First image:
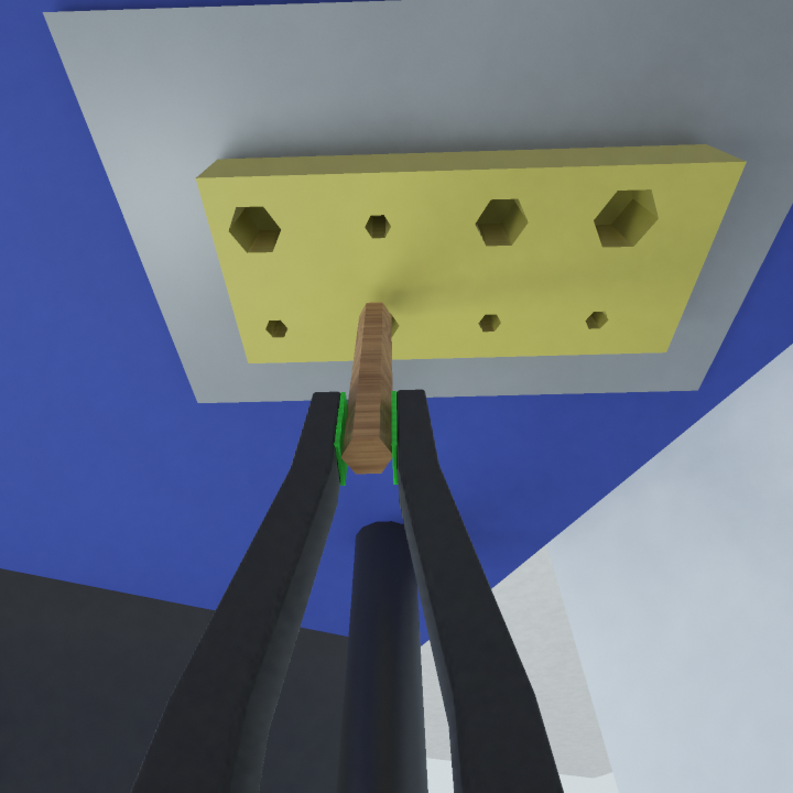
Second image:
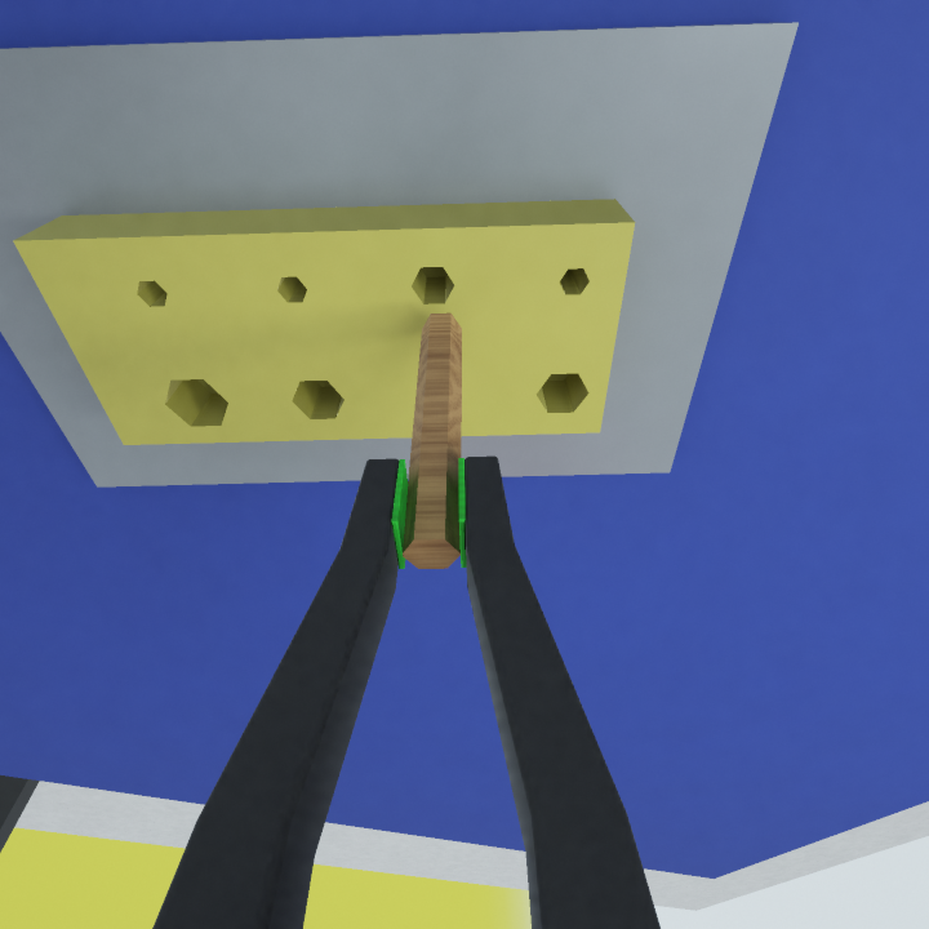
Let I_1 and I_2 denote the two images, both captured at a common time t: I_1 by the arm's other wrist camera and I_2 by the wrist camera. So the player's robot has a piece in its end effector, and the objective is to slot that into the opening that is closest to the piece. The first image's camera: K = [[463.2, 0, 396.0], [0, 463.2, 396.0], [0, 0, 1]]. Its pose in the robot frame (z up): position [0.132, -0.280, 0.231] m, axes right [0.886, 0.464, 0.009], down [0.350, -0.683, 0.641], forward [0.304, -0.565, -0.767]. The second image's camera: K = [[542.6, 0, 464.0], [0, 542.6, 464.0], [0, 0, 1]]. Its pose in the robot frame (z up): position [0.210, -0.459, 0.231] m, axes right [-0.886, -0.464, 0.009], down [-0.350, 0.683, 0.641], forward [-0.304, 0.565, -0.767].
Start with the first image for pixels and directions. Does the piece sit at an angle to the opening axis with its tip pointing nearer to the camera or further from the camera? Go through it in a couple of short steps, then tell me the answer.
If it were straight, the piece would be seen about 30° from end-on
It's seen about 23° from end-on
Its tail end leans 30 - 23 = 7° nearer to the camera, so its tip points further from the camera
Answer: Further
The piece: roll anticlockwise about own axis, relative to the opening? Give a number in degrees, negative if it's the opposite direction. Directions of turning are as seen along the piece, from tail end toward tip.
0
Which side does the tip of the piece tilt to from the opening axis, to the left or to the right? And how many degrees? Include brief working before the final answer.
Tip at (375, 315)
50 mm back along its center line: (372, 370)
If it were straight, that would be at (371, 385)
The difference has a component of 0.0 px to the right
At about 2.76 px/mm, that's 0.0 / 2.76 = 0.0 mm
Its tail end leans asin(0.0 / 50) = 0° that way
Answer: 0°
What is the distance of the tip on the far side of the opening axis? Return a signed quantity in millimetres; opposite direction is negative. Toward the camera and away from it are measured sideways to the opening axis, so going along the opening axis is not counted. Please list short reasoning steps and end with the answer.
The first image: tip at (375, 315), opening at (383, 326)
The second image: tip at (441, 328), opening at (433, 286)
Let g be the gap along the axis, d the offset away from the first image's camera, and s the offset to the right in the first image
s ≈ -3.8 mm
In the first image it looks -4.5 mm out along the axis: 0.52 g + 0.85 d + 0.01 s = -4.5
In the second image it looks 14.3 mm out along the axis: 0.37 g - 0.93 d + 0.06 s = 14.3
Solving: g = 10.3 mm, d = -11.5 mm
Answer: -11.5
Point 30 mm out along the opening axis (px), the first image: (382, 362)
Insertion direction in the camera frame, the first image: [-0.01, -0.64, 0.77]
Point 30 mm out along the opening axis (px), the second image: (429, 322)
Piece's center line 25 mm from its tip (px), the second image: (439, 370)
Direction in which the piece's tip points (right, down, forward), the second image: [0.00, -0.73, 0.68]
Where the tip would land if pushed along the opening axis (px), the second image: (442, 316)
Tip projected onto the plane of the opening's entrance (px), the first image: (375, 304)
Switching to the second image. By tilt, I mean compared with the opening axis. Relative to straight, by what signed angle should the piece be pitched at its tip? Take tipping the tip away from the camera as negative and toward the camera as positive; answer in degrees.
-7°
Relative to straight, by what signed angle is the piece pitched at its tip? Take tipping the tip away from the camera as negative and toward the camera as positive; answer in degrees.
+7°
